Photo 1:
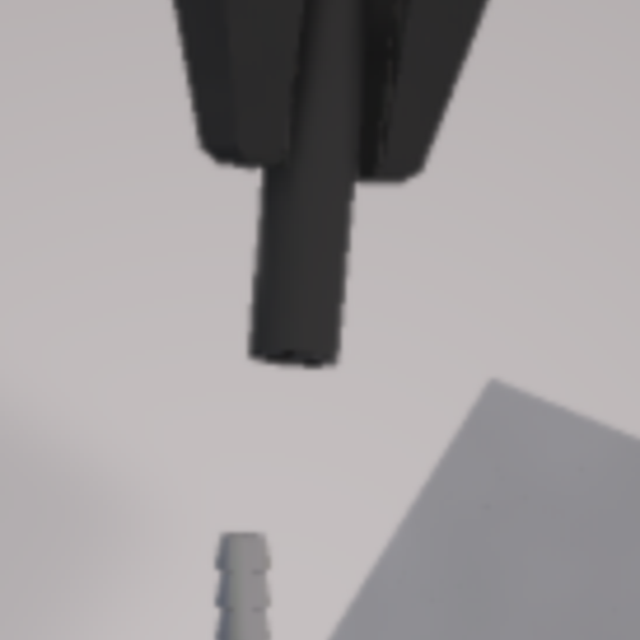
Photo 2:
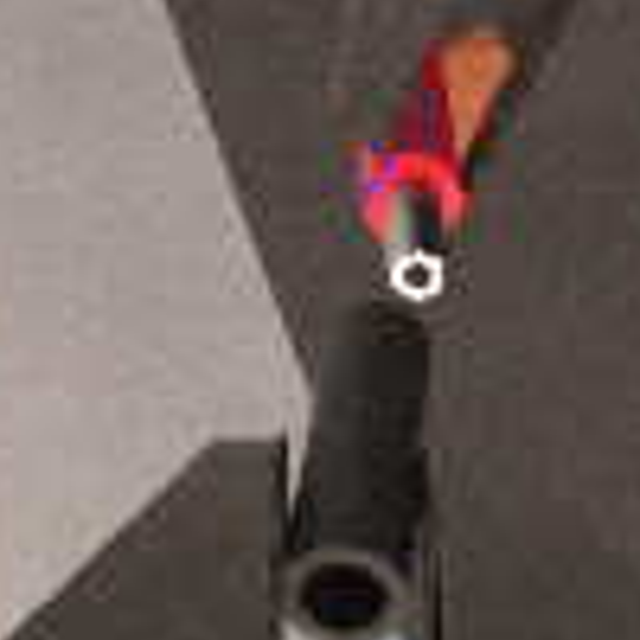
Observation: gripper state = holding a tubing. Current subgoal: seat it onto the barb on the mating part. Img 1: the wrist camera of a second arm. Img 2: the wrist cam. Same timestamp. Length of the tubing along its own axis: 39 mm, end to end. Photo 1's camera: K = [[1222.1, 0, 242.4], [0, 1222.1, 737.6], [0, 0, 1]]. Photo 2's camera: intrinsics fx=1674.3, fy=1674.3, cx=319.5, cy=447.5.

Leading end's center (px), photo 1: (292, 361)
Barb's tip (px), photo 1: (242, 533)
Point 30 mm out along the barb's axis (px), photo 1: (242, 275)
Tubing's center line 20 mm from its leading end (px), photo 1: (308, 182)
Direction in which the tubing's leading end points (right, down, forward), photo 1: [-0.08, 0.98, 0.16]
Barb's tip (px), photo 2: (418, 275)
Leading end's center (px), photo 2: (378, 346)
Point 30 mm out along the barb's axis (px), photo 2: (430, 427)
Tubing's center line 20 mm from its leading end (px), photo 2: (362, 461)
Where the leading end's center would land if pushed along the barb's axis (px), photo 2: (374, 250)
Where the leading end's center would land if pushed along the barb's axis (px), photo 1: (291, 534)

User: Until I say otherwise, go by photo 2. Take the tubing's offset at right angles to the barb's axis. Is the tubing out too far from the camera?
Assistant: No

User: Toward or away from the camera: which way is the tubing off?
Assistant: Toward the camera

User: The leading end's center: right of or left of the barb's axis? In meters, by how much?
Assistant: 0.0047 m left

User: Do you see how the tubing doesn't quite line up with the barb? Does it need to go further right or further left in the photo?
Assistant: It needs to go further right.

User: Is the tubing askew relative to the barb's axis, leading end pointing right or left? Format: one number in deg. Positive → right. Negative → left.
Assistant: 5.4

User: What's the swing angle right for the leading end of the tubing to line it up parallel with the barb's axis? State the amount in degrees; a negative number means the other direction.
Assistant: -5.4
